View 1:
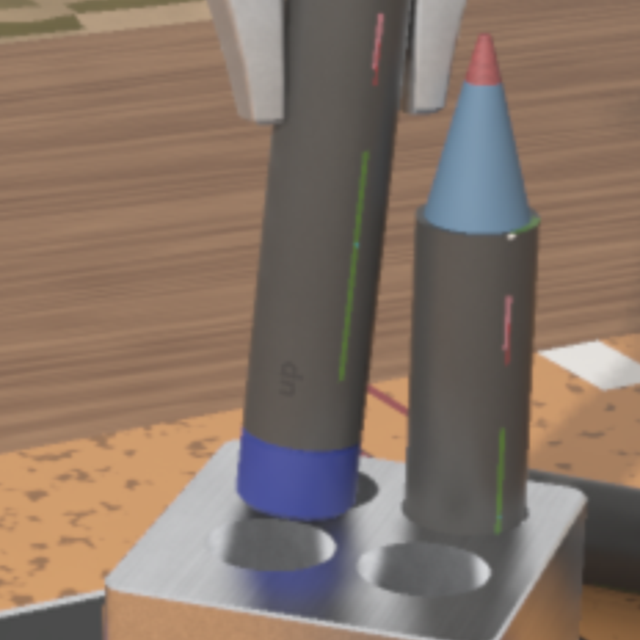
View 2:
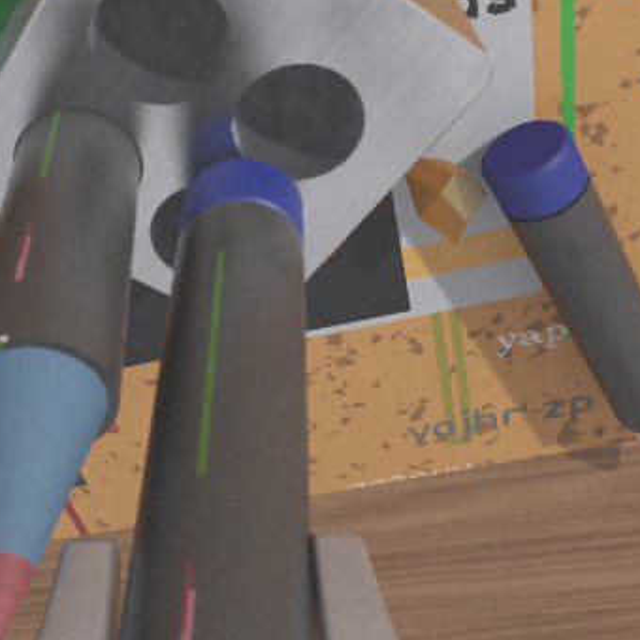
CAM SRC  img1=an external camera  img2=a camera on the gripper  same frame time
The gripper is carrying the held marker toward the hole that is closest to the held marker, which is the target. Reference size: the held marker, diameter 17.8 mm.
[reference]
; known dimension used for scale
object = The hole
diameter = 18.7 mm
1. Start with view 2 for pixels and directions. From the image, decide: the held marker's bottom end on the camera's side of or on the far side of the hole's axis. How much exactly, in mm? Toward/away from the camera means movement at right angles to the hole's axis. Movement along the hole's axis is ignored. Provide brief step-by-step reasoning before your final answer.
View 2: leading end at (243, 206), hole at (210, 233)
View 1: leading end at (294, 499), hole at (315, 487)
Let g be the gap along the axis, d the offset away from view 2's camera, and s the offset to the right in view 2
s ≈ 5.2 mm
In view 2 it looks -4.0 mm out along the axis: 0.6 g + 0.8 d - 0.02 s = -4.0
In view 1 it looks -2.0 mm out along the axis: 0.92 g + 0.37 d - 0.13 s = -2.0
Solving: g = 0.7 mm, d = -5.4 mm
=> 5.4 mm to the camera's side
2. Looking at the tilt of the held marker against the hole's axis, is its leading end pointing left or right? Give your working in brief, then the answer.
Leading end at (243, 206)
50 mm back along its center line: (226, 475)
If it were straight, that would be at (262, 474)
The difference has a component of 35.7 px left
At about 9.34 px/mm, that's 35.7 / 9.34 = 3.8 mm
Its rear end leans asin(3.8 / 50) = 4° that way, so its leading end points right
=> Right
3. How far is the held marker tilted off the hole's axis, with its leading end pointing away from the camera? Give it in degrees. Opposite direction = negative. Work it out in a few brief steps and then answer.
If it were straight, the held marker would be seen about 35° from end-on
It's seen about 35° from end-on
Its rear end leans 35 - 35 = 0°
=> 0
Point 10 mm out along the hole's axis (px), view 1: (317, 425)
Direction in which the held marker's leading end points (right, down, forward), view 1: [-0.06, 0.95, 0.31]
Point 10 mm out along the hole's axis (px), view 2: (211, 274)
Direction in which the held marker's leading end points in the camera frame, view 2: [0.05, -0.64, 0.77]
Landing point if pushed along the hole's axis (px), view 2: (243, 203)
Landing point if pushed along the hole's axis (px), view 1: (294, 504)
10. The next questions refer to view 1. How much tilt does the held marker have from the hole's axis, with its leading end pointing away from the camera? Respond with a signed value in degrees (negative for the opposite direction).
-1
